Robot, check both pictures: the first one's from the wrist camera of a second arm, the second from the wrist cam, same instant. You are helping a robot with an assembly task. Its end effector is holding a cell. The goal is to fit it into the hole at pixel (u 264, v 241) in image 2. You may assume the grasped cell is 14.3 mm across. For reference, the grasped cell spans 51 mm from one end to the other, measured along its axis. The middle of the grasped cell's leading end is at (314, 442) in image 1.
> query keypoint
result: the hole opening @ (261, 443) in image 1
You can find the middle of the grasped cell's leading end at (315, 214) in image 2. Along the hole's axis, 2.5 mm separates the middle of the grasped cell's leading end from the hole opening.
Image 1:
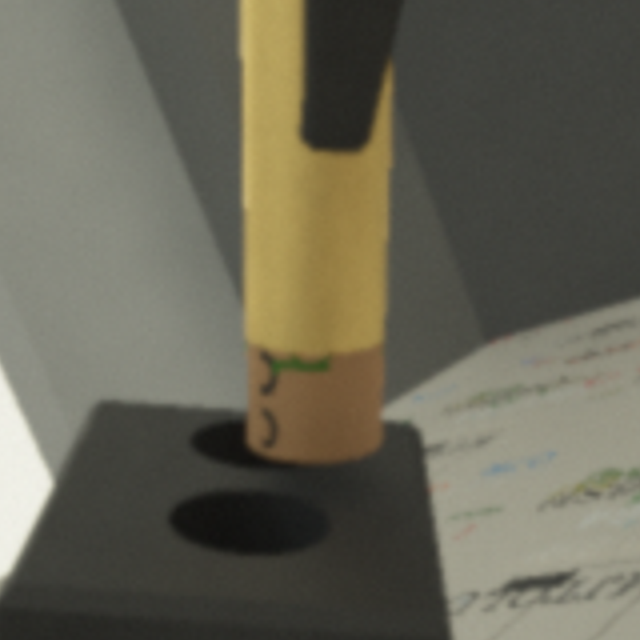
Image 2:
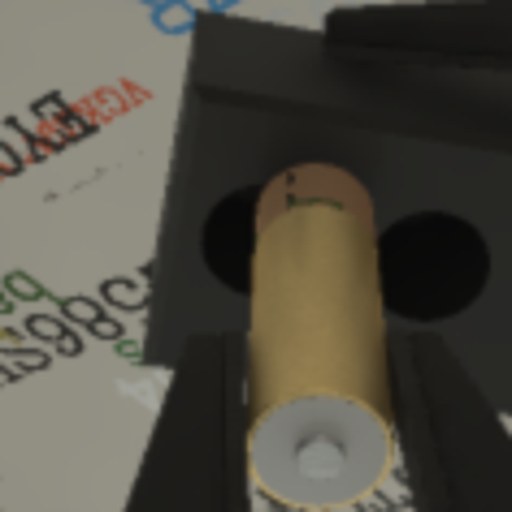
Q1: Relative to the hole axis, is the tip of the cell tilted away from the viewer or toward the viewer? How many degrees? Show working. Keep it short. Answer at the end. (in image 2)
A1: If it were straight, the cell would be seen about 24° from end-on
It's seen about 27° from end-on
Its back end leans 27 - 24 = 3° away from the viewer, so its tip points toward the viewer
=> toward, 3°
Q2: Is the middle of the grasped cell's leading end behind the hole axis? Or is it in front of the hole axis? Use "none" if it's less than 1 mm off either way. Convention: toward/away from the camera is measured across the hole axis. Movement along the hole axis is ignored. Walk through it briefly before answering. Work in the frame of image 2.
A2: Image 2: tip at (315, 214), hole at (264, 241)
Image 1: tip at (314, 442), hole at (261, 443)
Let g be the gap along the axis, d the offset away from image 2's camera, and s the offset to the right in image 2
s ≈ 6.6 mm
In image 2 it looks -3.1 mm out along the axis: 0.42 g + 0.91 d - 0.04 s = -3.1
In image 1 it looks 0.4 mm out along the axis: 0.94 g - 0.08 d - 0.34 s = 0.4
Solving: g = 2.5 mm, d = -4.2 mm
=> in front
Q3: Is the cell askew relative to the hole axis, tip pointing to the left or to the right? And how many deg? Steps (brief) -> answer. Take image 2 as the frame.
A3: Tip at (315, 214)
50 mm back along its center line: (319, 452)
If it were straight, that would be at (341, 425)
The difference has a component of 23.7 px to the left
At about 10.63 px/mm, that's 23.7 / 10.63 = 2.2 mm
Its back end leans asin(2.2 / 50) = 3° that way, so its tip points to the right
=> right, 3°
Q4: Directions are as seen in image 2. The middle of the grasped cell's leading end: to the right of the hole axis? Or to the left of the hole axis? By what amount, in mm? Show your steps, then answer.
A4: Tip at (315, 214), hole at (264, 241)
Gap along the axis ≈ 2.5 mm
Pushed straight in, it lands at (314, 206)
Its miss has a component of 52.6 px to the right
Scale that way ≈ 7.97 px/mm
Offset = 52.6 / 7.97 = 6.6 mm
=> right, 6.6 mm
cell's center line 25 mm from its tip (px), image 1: (316, 205)
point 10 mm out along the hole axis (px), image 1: (266, 357)
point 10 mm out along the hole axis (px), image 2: (266, 276)
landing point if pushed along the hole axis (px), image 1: (312, 464)
